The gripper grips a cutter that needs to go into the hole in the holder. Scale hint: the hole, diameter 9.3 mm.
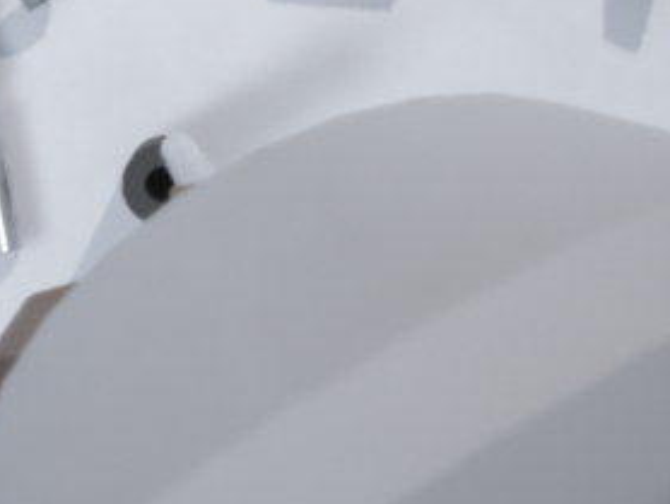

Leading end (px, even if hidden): [177, 149]
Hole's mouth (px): [163, 184]
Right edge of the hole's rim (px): [181, 184]
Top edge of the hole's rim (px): [163, 166]
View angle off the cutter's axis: 14 deg
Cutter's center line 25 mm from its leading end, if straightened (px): [180, 155]

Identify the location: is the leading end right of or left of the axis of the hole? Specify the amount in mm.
Right, 3.3 mm

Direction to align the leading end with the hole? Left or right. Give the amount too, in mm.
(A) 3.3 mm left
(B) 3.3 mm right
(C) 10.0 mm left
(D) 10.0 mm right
A

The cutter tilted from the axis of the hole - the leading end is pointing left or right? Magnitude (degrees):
Left, 6 deg

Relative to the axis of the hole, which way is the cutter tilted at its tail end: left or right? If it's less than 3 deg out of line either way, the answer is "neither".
Right

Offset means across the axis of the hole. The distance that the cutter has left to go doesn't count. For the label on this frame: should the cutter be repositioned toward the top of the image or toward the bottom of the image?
Bottom

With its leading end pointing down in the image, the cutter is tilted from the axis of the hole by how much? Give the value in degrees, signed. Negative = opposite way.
-9

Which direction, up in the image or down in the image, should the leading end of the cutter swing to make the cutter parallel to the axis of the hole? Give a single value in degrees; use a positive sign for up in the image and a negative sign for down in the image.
-9
